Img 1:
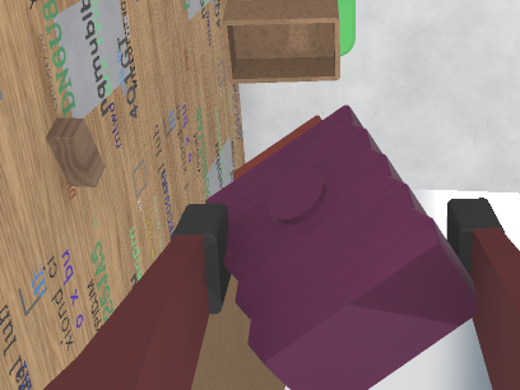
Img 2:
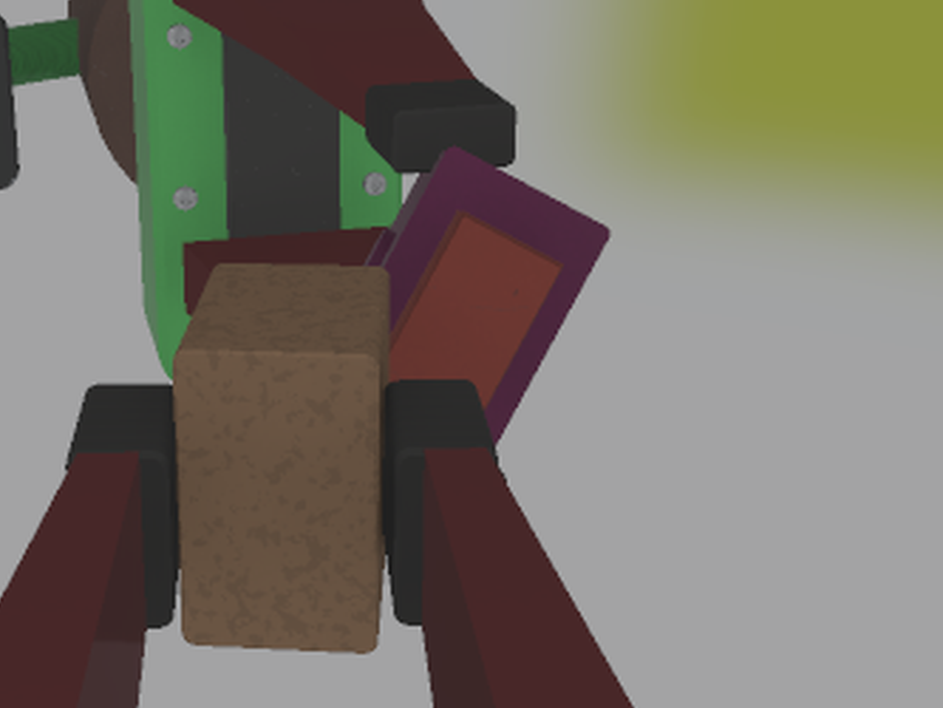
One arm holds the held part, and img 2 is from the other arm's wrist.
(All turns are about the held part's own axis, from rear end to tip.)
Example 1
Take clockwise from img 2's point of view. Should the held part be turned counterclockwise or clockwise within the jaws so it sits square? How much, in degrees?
29 deg counterclockwise
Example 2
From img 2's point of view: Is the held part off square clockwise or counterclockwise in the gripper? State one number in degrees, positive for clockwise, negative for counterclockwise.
29
